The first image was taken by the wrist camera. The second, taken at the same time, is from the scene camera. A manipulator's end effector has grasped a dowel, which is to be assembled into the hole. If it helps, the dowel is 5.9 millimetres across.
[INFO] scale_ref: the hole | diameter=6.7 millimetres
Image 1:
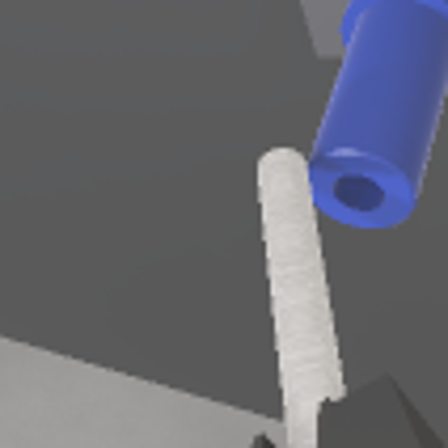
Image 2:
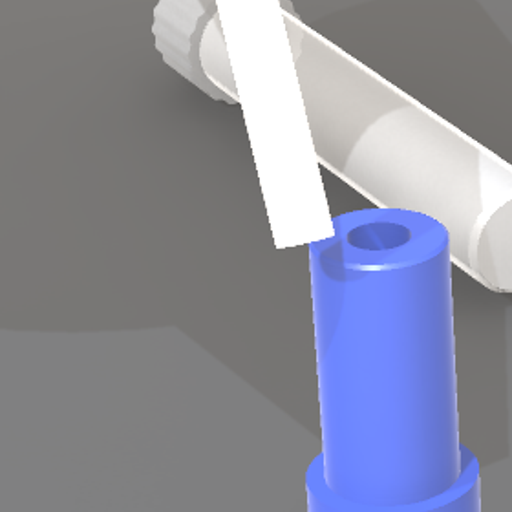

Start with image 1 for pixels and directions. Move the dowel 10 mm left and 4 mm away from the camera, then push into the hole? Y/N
No. That move goes the wrong way. Swing the dowel's tail end 17° left and 18° away from the camera, pivoting on its tip. Move the dowel 10 mm right and 4 mm away from the camera. Then slide it straight in.
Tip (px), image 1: (281, 168)
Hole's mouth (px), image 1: (358, 193)
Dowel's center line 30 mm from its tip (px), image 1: (306, 342)
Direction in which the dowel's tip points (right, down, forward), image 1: [-0.11, -0.65, 0.75]
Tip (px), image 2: (305, 241)
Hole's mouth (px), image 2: (378, 236)
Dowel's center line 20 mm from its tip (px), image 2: (258, 45)
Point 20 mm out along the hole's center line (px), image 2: (368, 55)
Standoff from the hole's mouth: 3 mm
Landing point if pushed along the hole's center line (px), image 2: (307, 272)
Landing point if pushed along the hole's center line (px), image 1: (289, 147)
